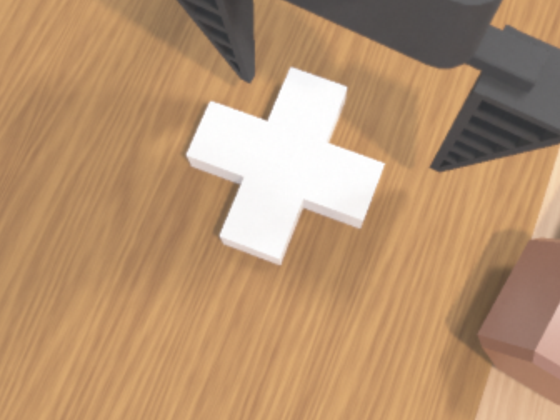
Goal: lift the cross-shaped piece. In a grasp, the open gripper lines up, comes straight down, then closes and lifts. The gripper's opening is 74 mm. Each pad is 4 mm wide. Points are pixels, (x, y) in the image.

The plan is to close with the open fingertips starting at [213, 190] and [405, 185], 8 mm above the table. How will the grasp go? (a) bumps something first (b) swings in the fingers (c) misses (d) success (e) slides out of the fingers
d
